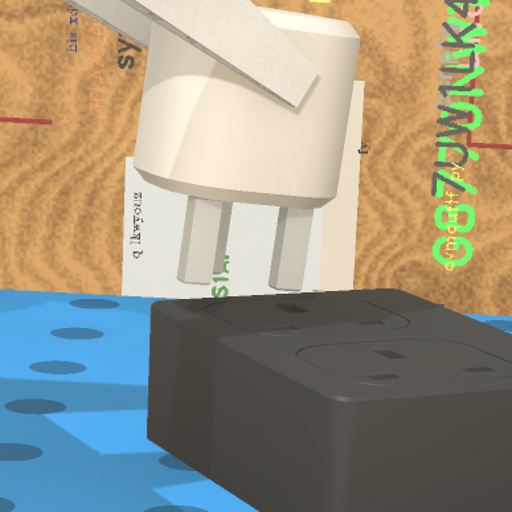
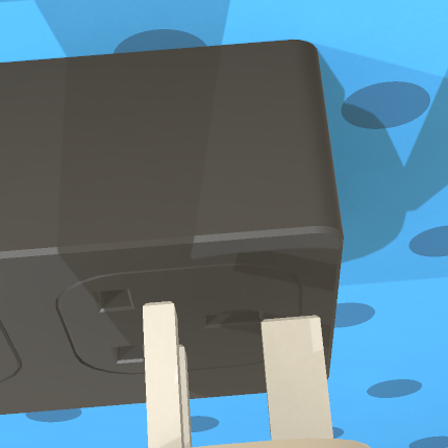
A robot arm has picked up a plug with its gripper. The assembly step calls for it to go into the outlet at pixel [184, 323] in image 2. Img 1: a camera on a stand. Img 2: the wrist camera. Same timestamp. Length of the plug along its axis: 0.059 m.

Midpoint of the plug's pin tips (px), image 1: (220, 277)
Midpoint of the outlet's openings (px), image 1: (307, 315)
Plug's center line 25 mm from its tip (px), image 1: (237, 164)
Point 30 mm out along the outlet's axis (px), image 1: (313, 180)
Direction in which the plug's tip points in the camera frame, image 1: [-0.15, 0.97, 0.19]
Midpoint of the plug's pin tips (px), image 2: (235, 324)
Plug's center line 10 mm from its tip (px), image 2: (241, 398)
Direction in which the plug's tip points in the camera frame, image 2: [-0.07, -0.88, 0.47]
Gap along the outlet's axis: 0.77 cm
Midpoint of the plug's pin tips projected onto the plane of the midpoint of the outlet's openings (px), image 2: (231, 272)
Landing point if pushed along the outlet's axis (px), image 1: (219, 312)
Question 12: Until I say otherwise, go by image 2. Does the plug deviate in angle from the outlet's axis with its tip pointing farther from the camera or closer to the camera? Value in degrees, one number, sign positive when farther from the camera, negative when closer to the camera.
-6
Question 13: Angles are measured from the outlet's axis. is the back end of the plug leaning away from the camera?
yes
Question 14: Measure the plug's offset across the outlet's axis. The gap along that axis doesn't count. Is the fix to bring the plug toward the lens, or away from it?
Away from the lens, 17.9 mm.
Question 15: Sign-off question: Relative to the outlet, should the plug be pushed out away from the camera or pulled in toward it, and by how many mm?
Out away from the camera, 17.9 mm
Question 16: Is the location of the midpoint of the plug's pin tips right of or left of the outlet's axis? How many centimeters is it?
0.74 cm right
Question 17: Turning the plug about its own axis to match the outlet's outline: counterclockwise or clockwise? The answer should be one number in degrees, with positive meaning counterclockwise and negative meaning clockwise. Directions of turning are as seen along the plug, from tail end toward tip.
0
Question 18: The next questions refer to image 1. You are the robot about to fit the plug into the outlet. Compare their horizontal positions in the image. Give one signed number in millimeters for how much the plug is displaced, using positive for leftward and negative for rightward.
+19.3 mm
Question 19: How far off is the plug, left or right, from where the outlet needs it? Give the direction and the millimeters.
19.3 mm left
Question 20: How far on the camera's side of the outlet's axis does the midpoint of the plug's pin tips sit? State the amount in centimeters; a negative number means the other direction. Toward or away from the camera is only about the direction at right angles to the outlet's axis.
0.10
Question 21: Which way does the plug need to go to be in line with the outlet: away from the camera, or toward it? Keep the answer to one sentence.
It needs to go away from the camera.
